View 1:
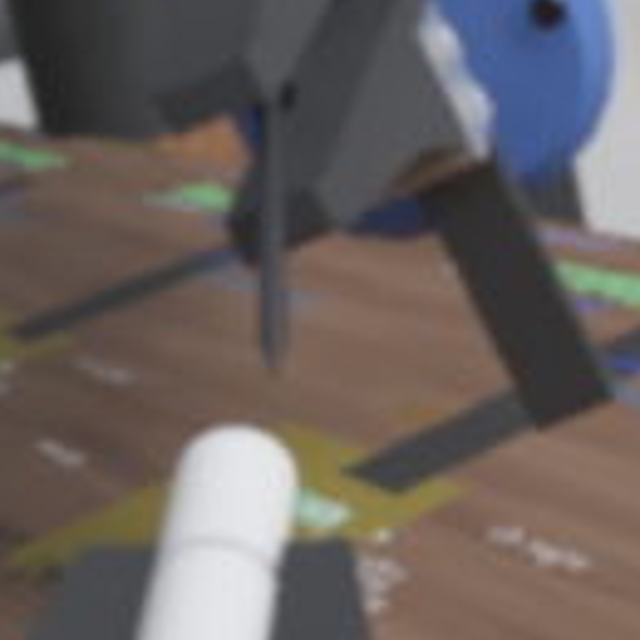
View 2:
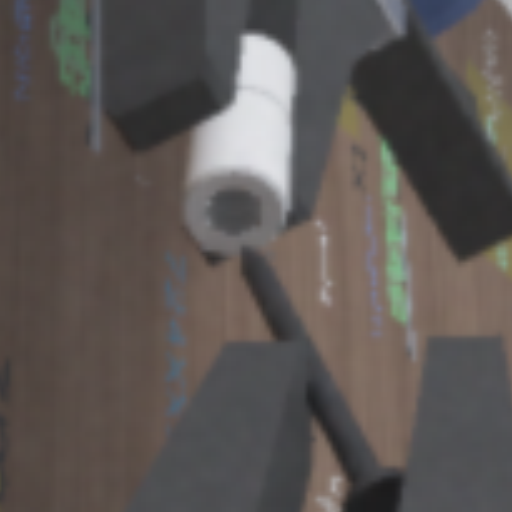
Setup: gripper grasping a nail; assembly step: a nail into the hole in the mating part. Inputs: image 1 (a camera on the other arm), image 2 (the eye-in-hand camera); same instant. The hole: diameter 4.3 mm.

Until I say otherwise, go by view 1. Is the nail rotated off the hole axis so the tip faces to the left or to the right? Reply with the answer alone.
right

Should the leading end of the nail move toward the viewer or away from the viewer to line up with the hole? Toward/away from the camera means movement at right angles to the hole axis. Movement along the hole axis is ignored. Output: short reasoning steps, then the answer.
View 1: tip at (274, 374), hole at (236, 476)
View 2: tip at (243, 246), hole at (234, 213)
Let g be the gap along the axis, d the offset away from view 1's camera, and s the offset to the right in view 1
s ≈ 1.4 mm
In view 1 it looks 7.7 mm out along the axis: 0.58 g - 0.82 d + 0.01 s = 7.7
In view 2 it looks 2.4 mm out along the axis: 0.52 g + 0.62 d - 0.58 s = 2.4
Solving: g = 9.4 mm, d = -2.7 mm
Answer: away

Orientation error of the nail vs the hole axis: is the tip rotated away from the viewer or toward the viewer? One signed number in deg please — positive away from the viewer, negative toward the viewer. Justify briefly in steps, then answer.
Tip at (274, 374)
30 mm back along its center line: (269, 116)
If it were straight, that would be at (305, 194)
The difference has a component of 77.4 px toward the viewer
At about 10.24 px/mm, that's 77.4 / 10.24 = 7.6 mm
Its back end leans asin(7.6 / 30) = 15° that way, so its tip points away from the viewer
Answer: 15

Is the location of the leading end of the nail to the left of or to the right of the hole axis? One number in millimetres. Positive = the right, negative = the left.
1.4

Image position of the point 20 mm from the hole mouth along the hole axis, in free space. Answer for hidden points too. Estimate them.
(263, 330)

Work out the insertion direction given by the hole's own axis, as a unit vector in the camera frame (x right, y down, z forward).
[0.01, 0.38, -0.92]

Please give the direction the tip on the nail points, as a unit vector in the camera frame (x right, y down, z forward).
[0.10, 0.62, -0.78]

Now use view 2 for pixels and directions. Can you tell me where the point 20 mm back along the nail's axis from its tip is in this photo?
(319, 388)

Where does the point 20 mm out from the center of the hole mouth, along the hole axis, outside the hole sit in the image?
(220, 366)

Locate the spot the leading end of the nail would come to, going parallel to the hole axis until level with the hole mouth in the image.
(248, 180)

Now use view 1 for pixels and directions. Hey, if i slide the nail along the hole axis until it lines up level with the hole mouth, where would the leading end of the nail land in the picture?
(262, 446)

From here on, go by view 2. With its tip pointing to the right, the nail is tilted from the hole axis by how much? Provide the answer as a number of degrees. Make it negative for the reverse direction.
-16

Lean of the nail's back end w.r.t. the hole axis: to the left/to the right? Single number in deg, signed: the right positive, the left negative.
16
